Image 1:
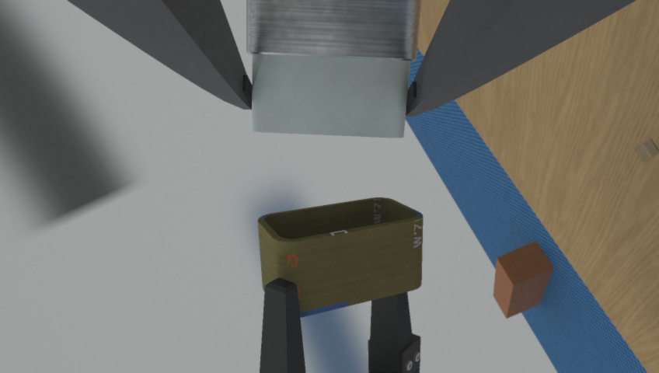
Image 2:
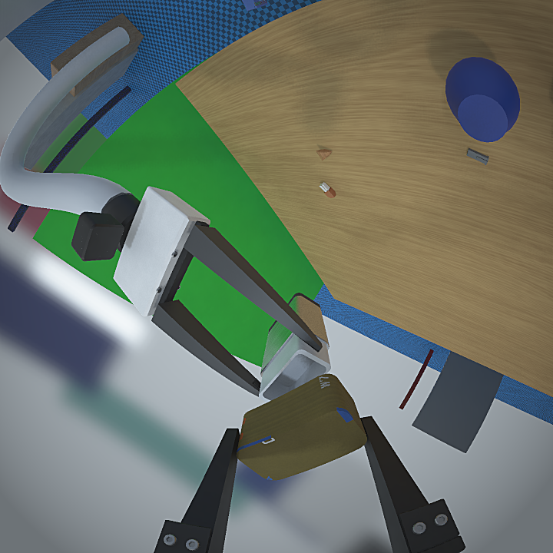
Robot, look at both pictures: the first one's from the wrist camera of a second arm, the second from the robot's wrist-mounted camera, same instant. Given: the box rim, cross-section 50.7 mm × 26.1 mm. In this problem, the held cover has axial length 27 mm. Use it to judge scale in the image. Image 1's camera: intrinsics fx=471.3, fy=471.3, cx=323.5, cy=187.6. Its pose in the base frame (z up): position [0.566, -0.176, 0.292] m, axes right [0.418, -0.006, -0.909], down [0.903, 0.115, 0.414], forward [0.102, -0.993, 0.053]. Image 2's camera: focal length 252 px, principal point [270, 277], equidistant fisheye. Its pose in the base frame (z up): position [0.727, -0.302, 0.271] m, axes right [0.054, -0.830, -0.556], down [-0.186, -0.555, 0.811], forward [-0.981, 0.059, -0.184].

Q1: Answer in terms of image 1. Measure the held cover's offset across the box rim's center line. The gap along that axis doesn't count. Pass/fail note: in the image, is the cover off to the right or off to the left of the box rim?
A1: Off to the right

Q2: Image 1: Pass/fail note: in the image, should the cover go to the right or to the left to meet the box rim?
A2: To the left

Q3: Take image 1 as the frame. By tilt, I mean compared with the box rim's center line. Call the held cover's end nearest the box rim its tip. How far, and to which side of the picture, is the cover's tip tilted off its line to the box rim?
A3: 4° to the left

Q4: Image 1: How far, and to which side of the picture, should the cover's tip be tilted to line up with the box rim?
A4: 4° to the right

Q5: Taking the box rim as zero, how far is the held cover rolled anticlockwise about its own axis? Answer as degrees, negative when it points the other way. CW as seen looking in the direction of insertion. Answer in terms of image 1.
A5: -23

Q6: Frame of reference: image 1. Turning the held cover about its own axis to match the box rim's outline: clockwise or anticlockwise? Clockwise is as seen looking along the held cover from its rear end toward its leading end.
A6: anticlockwise

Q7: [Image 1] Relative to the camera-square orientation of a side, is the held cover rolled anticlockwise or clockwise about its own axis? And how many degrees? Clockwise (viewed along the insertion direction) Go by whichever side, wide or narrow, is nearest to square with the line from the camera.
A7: clockwise, 24 degrees

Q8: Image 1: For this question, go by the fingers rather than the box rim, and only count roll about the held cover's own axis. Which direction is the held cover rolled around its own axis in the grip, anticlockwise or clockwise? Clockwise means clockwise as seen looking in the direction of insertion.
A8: anticlockwise

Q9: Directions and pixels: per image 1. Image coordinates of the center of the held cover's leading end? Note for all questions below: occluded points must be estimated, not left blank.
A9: [340, 216]

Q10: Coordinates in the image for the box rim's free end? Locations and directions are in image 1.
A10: [327, 129]

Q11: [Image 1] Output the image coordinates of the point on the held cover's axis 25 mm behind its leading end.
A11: [341, 278]

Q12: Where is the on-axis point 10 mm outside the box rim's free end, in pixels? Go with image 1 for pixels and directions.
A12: [326, 157]

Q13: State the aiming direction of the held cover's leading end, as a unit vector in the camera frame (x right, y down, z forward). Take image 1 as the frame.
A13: [-0.03, -0.97, -0.26]

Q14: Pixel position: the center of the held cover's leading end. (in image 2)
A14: [298, 413]

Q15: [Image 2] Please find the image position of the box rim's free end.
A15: [293, 383]

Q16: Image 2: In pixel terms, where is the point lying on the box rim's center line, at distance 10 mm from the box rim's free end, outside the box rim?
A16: [293, 393]

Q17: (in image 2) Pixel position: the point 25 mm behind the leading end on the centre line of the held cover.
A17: [301, 448]

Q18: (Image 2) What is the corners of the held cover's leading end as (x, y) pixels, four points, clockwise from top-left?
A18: [238, 415], [330, 368], [358, 406], [272, 446]

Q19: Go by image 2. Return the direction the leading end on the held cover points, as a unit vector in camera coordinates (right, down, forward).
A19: [0.04, -0.22, 0.97]

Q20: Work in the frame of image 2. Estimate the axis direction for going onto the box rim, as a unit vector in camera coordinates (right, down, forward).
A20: [0.09, -0.28, 0.96]

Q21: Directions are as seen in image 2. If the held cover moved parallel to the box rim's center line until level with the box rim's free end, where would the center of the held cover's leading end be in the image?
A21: [298, 377]

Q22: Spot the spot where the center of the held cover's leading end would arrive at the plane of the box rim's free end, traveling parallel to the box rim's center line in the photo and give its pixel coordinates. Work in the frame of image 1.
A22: [344, 130]

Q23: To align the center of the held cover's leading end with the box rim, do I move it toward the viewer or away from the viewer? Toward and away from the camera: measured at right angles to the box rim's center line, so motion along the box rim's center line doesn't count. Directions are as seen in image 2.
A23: away
